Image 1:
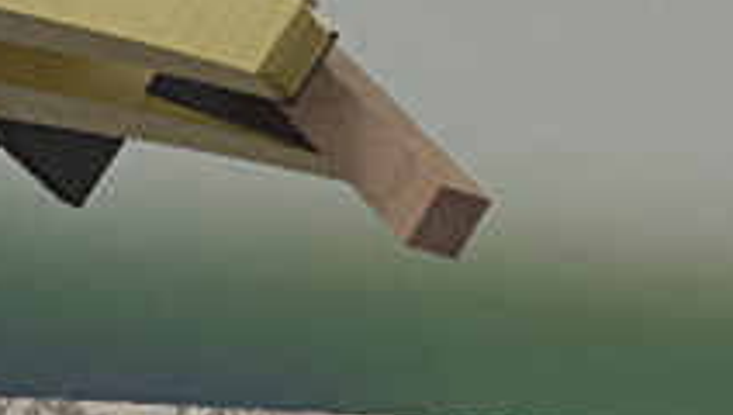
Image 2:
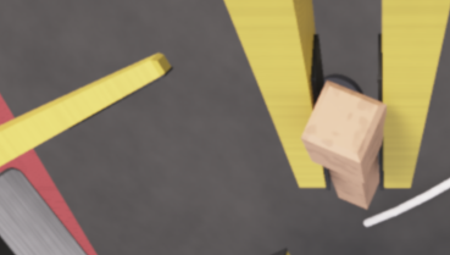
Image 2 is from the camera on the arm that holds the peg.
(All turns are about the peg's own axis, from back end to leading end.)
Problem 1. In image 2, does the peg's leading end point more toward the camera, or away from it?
Away
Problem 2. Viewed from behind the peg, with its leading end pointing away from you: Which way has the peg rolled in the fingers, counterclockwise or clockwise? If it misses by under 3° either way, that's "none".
Clockwise
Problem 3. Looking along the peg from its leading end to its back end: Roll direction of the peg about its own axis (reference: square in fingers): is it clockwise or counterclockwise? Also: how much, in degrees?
23° counterclockwise
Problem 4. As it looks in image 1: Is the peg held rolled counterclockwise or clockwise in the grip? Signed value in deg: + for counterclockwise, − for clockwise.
23
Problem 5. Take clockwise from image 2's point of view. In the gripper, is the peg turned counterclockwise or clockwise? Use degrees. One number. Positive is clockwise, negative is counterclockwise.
23
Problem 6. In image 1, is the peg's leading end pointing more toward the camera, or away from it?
Toward
